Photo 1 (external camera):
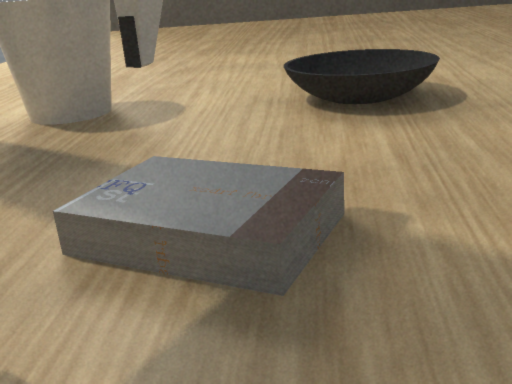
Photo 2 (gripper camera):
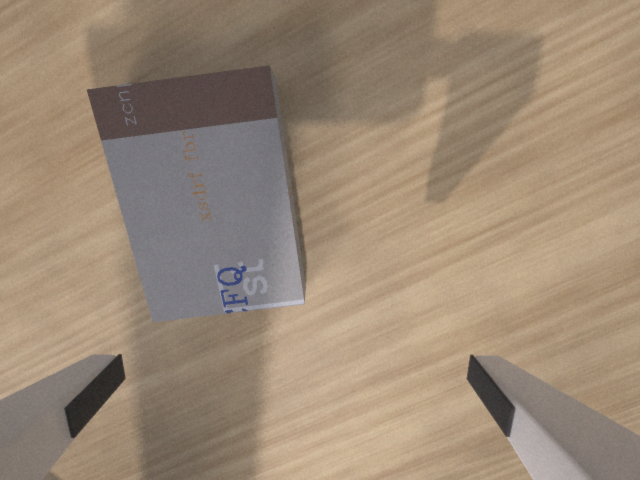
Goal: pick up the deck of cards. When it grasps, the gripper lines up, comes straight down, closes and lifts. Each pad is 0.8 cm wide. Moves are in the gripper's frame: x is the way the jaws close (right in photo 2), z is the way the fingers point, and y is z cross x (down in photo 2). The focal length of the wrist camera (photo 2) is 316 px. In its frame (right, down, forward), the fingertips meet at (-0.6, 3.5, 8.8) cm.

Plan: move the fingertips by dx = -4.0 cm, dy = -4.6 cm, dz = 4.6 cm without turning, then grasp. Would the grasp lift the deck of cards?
Yes
